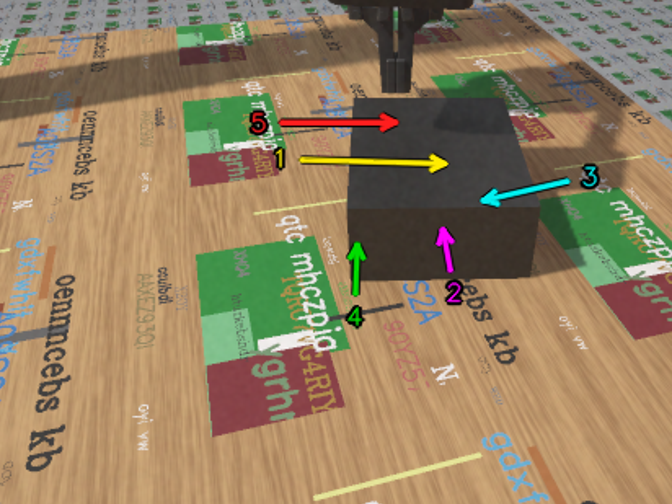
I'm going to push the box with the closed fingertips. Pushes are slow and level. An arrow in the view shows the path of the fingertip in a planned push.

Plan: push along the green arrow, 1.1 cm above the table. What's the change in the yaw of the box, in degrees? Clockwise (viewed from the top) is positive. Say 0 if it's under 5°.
8

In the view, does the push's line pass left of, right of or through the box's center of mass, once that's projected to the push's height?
Left of it

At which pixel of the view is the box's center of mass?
(434, 180)

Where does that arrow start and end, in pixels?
From (355, 293) to (357, 244)
